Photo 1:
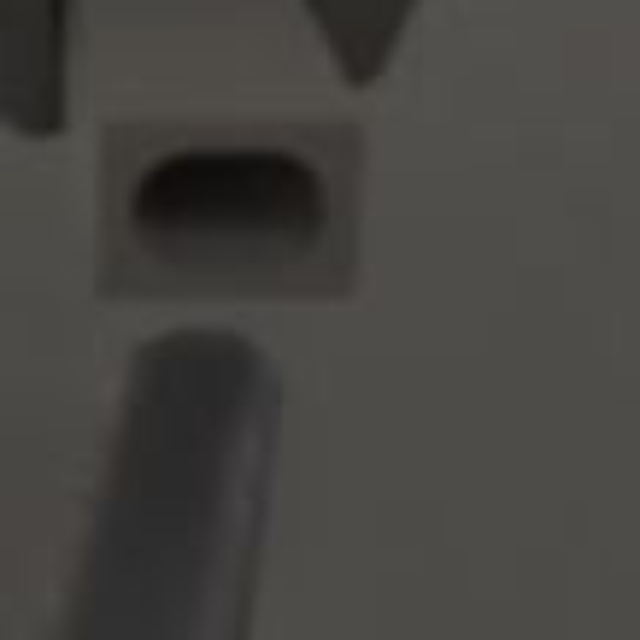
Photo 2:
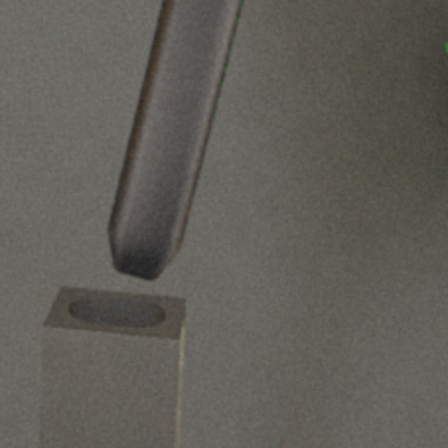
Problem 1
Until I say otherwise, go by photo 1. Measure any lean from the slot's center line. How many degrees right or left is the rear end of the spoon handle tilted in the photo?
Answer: 11° left.
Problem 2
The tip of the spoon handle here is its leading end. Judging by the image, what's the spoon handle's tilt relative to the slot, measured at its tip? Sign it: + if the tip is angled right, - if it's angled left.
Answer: 11°
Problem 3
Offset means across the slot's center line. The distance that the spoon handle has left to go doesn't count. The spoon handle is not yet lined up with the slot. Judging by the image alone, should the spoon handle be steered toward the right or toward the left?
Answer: Toward the right
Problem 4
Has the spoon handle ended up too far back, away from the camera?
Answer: Yes
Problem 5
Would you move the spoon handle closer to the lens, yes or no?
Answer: Yes
